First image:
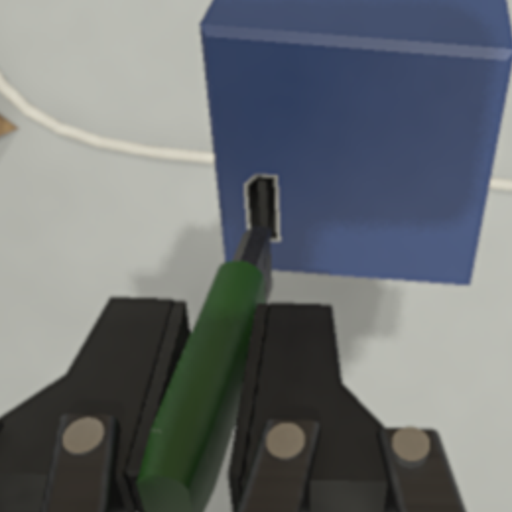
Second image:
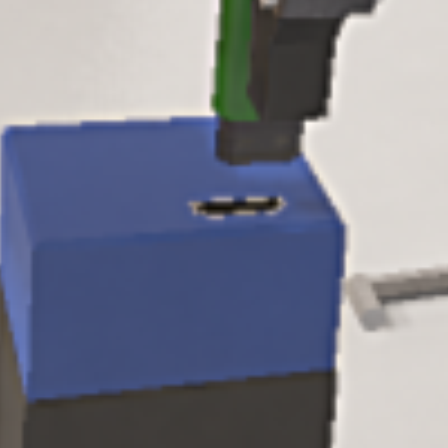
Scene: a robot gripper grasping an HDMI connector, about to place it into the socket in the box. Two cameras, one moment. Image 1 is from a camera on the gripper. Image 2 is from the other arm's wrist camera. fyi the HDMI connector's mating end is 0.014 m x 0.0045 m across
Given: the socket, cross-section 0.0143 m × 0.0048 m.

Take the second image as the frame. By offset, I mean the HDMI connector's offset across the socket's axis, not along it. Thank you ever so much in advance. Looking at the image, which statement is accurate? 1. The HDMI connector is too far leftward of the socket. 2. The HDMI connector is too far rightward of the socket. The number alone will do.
2
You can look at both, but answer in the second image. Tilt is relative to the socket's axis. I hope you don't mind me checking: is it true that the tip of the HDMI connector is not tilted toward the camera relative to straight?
Yes
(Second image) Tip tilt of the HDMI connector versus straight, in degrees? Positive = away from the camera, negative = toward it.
+4°
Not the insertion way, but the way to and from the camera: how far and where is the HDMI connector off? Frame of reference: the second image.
1 mm too far from the camera
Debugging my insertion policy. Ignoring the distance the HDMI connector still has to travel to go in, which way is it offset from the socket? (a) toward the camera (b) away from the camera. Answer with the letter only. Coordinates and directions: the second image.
b
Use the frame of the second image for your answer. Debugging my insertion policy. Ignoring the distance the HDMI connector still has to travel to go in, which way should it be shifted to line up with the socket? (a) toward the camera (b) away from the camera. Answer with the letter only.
a
